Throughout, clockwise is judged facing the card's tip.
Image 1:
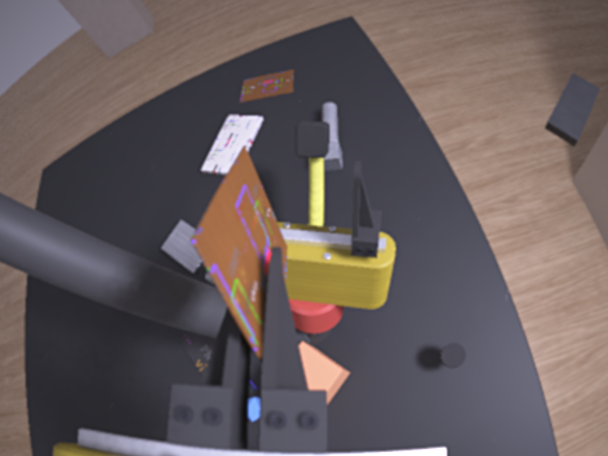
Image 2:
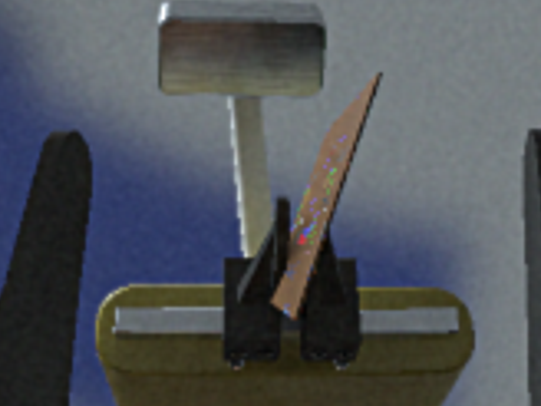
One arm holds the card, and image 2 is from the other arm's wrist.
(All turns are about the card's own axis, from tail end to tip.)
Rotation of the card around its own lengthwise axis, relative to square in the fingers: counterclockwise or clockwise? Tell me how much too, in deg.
clockwise, 19 deg
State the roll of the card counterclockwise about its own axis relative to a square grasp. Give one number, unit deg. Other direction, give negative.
-19
